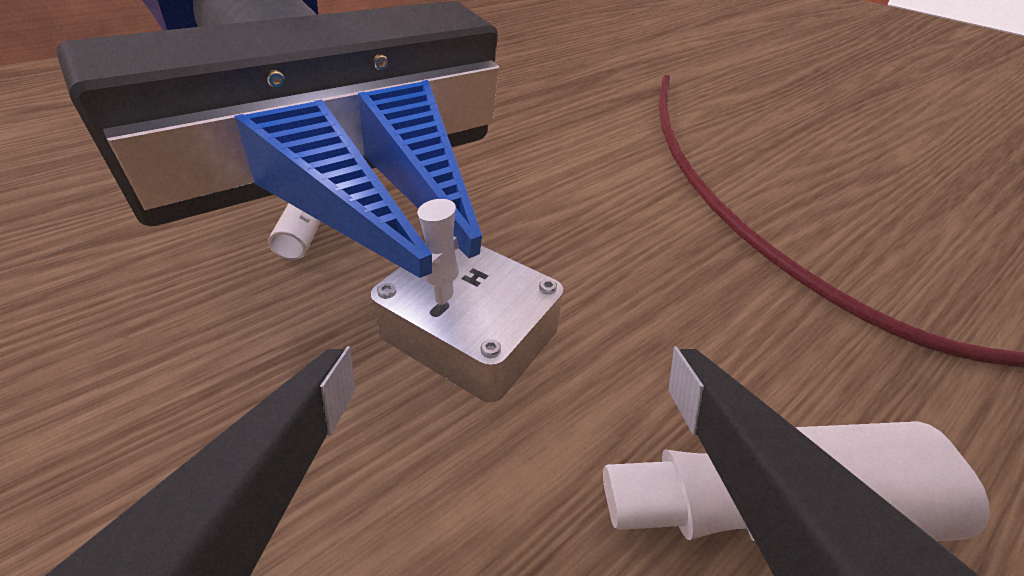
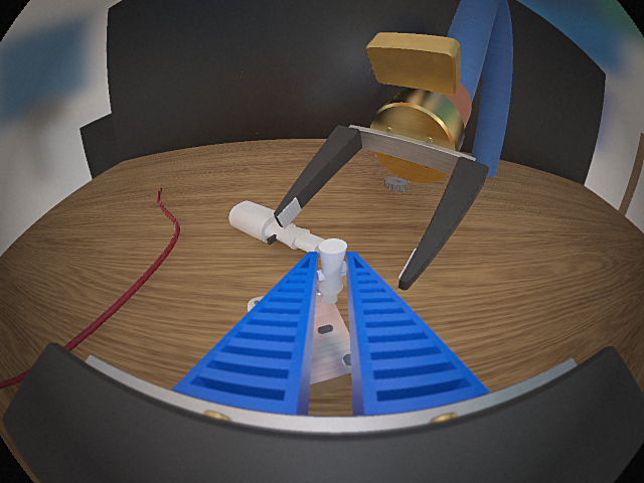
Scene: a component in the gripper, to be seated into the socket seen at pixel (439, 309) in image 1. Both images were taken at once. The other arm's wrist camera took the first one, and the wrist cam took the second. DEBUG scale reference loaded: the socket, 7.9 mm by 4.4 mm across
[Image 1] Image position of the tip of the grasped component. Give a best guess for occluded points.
(444, 298)
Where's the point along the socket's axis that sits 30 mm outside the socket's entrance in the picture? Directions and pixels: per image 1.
(432, 237)
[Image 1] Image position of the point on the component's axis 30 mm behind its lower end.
(437, 217)
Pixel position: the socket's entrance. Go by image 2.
(325, 329)
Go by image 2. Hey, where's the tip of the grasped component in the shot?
(330, 302)
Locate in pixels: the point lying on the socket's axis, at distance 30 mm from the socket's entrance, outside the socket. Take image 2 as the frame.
(326, 286)
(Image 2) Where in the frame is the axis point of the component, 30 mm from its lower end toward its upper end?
(332, 251)
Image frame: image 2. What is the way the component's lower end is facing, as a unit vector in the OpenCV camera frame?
[-0.01, 0.82, 0.58]
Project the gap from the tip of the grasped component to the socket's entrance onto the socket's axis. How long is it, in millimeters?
11.9 mm
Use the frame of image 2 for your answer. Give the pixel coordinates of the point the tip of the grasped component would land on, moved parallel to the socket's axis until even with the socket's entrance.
(329, 317)
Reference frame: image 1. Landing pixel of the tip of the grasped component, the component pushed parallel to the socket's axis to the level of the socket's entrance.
(446, 324)
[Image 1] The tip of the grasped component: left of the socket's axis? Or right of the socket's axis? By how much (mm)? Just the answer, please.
Right, 1.9 mm
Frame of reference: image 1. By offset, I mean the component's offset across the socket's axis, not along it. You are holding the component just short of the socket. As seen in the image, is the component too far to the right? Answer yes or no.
Yes
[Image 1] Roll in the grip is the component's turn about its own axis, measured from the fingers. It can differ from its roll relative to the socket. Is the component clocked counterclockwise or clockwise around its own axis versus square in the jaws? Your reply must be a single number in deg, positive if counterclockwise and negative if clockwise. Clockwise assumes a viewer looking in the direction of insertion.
19
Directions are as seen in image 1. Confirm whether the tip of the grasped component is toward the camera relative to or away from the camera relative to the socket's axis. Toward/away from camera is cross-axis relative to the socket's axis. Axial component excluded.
Toward
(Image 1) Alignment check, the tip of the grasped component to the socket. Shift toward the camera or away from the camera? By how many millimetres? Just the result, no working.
Away, 7.4 mm
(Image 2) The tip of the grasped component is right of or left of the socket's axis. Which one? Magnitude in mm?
Right, 1.6 mm
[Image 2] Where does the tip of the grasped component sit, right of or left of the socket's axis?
Right
